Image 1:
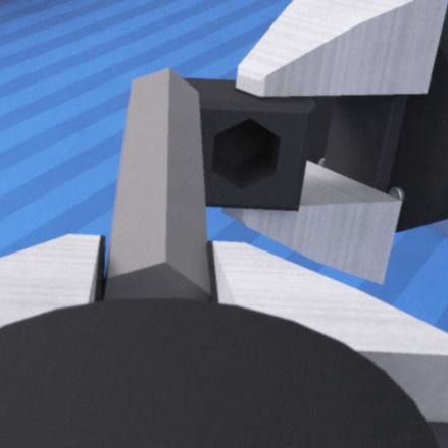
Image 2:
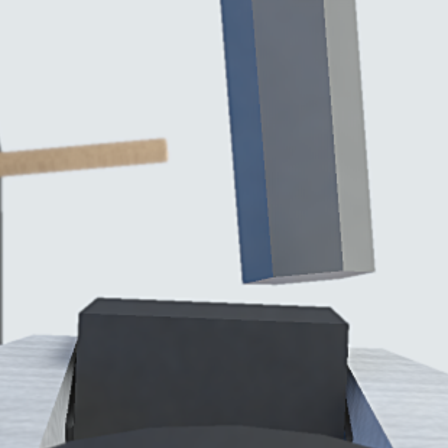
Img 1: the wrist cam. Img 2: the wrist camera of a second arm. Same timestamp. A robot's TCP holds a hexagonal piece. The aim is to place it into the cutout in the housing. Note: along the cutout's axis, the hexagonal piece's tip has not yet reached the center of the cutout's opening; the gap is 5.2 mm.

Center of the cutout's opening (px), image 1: (245, 154)
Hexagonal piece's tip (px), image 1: (161, 104)
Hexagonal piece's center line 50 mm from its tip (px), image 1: (157, 203)
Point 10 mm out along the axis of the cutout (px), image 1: (250, 167)
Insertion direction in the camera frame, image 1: [0.04, -0.48, 0.88]
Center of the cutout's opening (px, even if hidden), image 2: (218, 306)
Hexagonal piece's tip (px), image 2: (308, 278)
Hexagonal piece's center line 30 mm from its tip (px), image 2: (291, 63)
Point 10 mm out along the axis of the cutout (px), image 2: (222, 223)
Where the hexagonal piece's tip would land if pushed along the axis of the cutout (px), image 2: (306, 315)
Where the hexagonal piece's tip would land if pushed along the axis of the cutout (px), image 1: (161, 98)

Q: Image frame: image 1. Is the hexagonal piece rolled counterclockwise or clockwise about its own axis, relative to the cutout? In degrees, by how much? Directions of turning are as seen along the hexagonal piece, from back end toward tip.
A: Clockwise, 7.3°

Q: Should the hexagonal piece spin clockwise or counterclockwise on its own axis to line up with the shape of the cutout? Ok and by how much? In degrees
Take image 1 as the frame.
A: Counterclockwise, 7.3°

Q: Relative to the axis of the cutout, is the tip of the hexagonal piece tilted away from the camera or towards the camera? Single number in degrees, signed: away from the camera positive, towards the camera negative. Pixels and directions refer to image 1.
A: -6.3

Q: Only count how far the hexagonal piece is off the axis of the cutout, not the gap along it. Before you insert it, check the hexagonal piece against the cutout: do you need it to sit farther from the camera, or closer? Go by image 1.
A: Farther

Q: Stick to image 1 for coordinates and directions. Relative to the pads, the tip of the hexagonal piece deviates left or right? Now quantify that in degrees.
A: Right, 1.4°
